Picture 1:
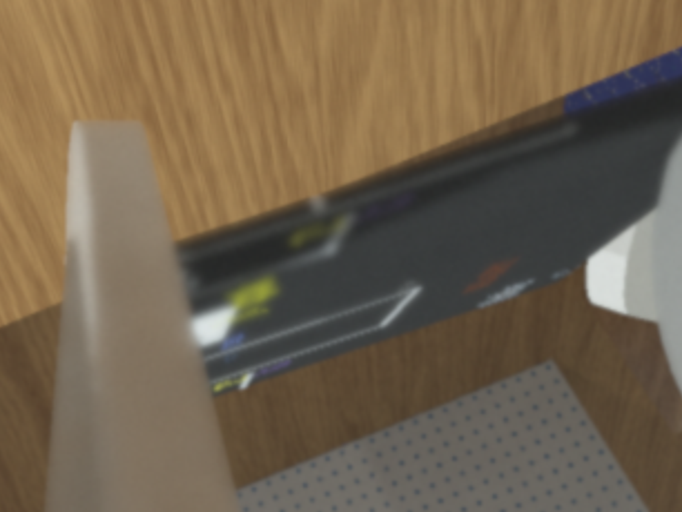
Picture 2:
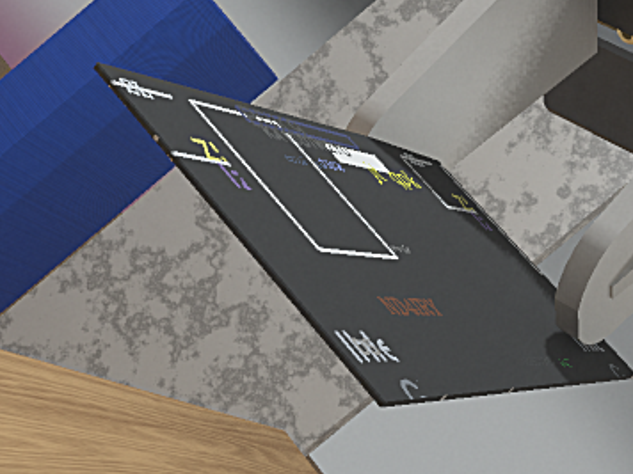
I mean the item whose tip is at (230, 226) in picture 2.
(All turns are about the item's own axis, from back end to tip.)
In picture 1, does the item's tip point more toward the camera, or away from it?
Away
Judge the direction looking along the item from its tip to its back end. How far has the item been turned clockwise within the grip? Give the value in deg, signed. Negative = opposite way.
17.4
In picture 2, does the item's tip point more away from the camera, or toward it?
Toward
